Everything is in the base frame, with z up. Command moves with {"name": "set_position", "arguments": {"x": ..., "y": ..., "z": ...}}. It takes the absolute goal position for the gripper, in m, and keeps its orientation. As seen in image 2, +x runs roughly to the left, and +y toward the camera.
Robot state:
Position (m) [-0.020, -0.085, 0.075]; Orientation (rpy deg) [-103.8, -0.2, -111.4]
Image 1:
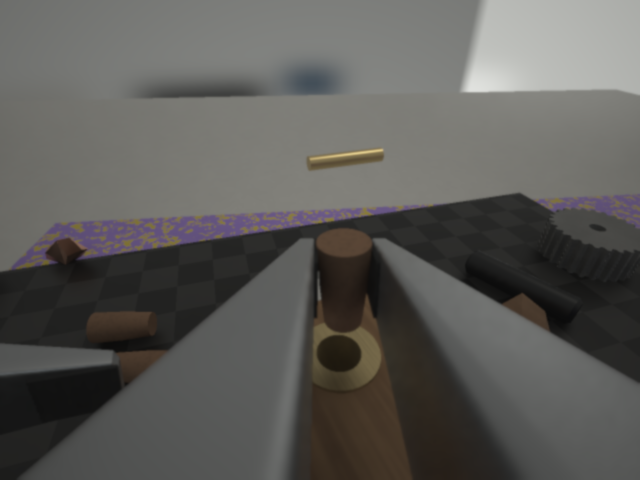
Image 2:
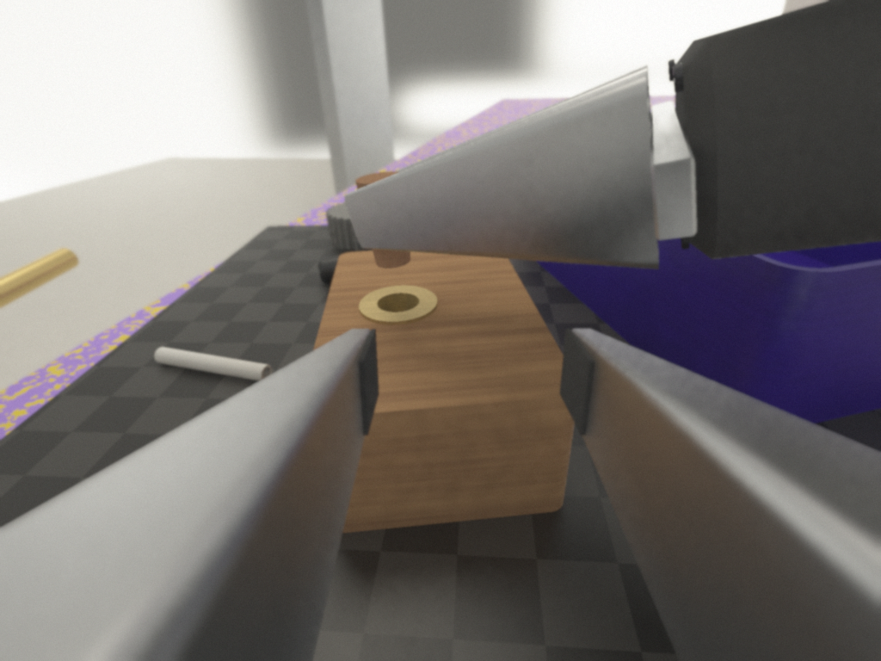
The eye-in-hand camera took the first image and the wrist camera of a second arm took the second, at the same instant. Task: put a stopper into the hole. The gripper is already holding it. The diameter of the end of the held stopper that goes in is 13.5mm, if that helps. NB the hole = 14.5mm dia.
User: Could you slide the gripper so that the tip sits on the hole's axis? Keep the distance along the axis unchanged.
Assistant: {"name": "set_position", "arguments": {"x": -0.020, "y": -0.084, "z": 0.075}}

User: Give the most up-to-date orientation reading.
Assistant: [-103.8, -0.2, -111.4]

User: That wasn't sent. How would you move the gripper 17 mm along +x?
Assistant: {"name": "set_position", "arguments": {"x": -0.003, "y": -0.085, "z": 0.075}}
